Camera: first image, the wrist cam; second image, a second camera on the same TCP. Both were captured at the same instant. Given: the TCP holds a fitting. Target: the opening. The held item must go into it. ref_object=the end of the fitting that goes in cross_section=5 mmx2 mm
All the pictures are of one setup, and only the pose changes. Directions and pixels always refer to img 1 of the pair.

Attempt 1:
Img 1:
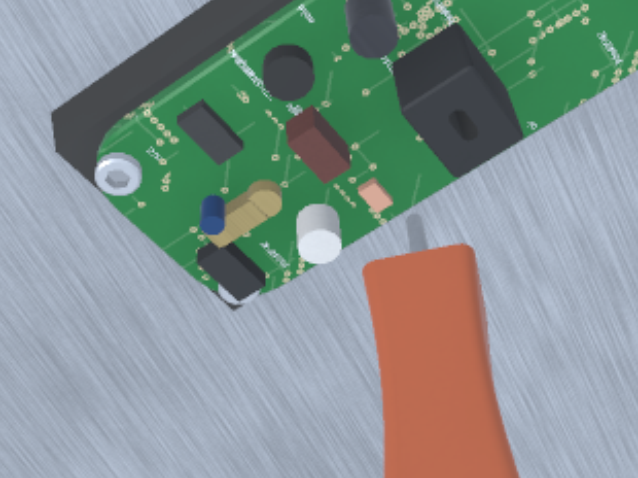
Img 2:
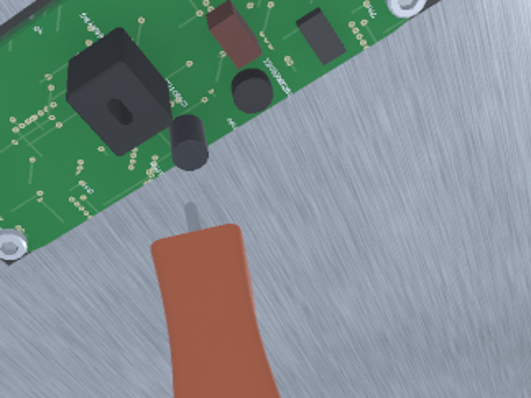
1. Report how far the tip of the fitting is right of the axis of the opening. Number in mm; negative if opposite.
-9.1

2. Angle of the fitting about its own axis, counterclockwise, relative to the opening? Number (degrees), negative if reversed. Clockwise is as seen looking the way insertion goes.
-23

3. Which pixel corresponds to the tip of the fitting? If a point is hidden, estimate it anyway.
[415, 226]

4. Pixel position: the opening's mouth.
[463, 125]

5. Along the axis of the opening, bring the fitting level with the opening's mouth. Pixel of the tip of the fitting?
[393, 114]

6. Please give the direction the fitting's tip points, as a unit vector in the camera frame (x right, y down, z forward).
[-0.09, -0.59, 0.80]

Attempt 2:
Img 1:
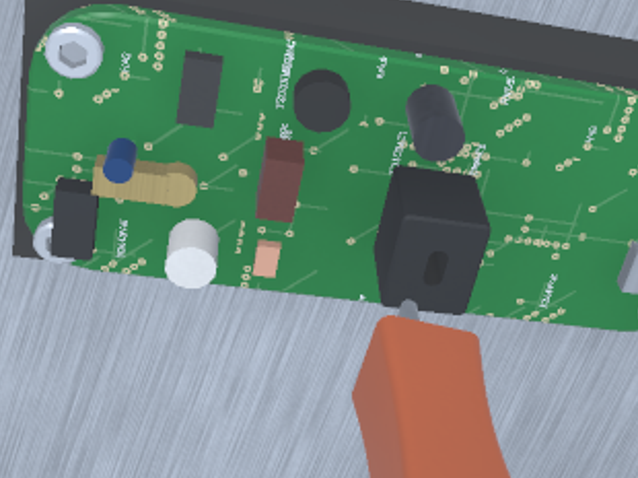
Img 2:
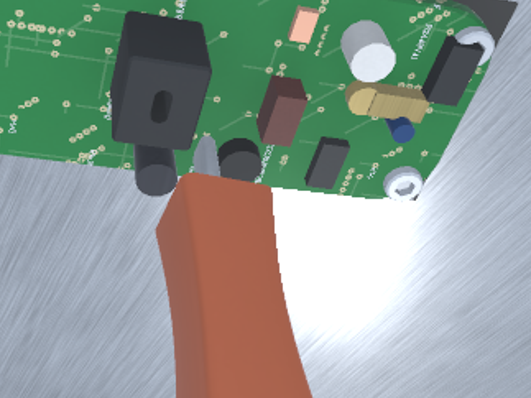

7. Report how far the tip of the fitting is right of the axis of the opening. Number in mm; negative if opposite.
-5.0

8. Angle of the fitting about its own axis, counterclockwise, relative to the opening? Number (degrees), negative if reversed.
-5

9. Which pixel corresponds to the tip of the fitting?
[404, 314]

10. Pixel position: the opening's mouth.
[435, 268]

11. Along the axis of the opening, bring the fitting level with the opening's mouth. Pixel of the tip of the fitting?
[397, 269]

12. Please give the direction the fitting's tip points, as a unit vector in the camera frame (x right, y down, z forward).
[-0.11, -0.42, 0.90]

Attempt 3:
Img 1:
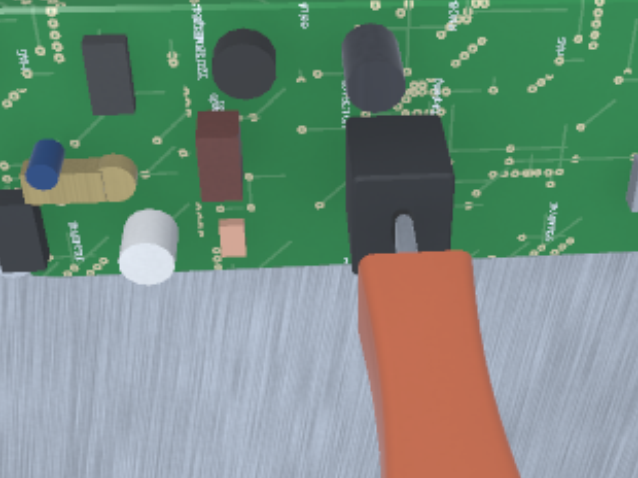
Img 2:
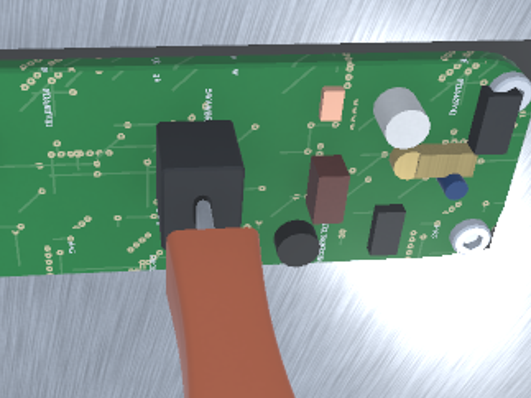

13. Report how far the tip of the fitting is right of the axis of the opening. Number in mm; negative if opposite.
0.0

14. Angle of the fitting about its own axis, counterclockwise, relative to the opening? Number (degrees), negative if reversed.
0

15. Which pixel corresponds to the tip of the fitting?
[402, 228]

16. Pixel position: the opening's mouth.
[402, 227]

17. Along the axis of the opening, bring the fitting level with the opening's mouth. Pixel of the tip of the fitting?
[402, 227]

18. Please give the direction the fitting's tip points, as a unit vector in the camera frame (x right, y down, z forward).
[-0.11, -0.59, 0.80]

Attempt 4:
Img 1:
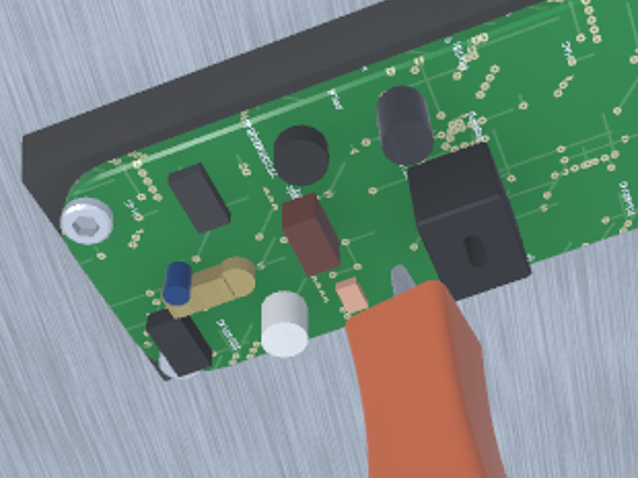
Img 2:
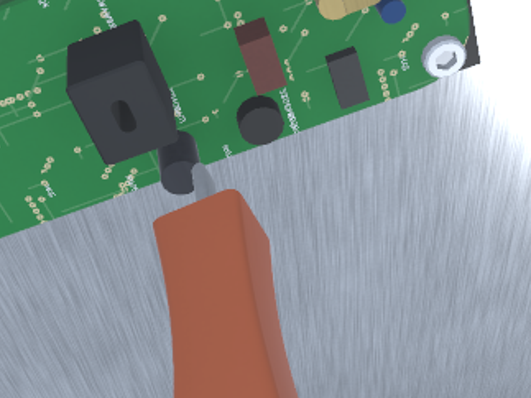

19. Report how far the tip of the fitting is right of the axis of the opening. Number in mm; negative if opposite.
-9.7

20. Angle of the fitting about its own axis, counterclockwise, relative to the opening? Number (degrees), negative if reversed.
+6

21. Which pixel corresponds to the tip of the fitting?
[403, 277]

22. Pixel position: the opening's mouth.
[475, 251]

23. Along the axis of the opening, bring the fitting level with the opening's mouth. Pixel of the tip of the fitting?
[396, 231]

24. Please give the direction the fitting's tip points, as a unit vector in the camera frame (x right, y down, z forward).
[-0.11, -0.49, 0.86]

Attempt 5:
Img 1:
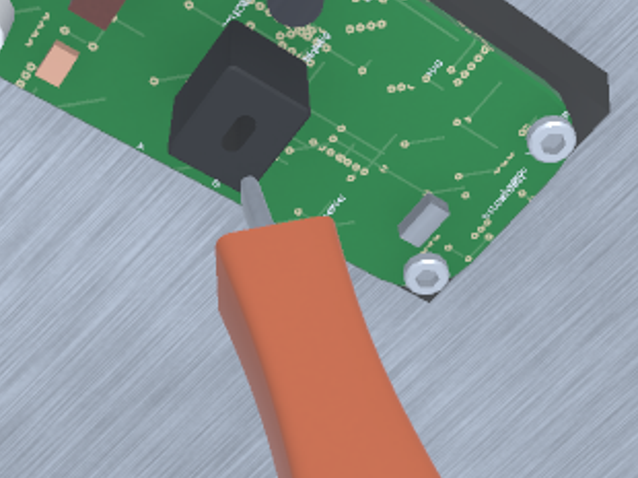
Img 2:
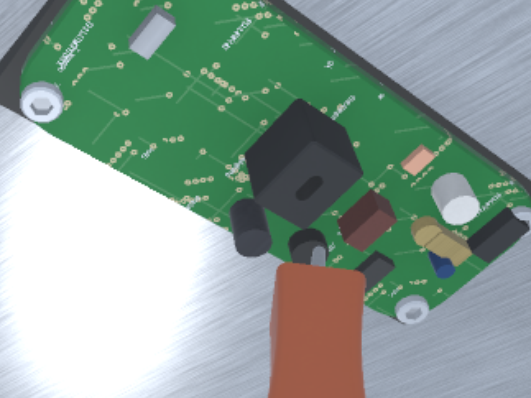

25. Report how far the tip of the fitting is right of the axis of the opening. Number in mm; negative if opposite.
+1.2

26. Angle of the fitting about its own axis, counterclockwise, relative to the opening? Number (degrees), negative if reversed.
+35

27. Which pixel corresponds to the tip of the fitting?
[248, 190]

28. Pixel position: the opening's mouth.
[238, 133]

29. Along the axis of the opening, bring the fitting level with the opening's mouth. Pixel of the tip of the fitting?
[249, 122]

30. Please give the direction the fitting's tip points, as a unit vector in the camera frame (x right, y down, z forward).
[-0.34, -0.66, 0.67]
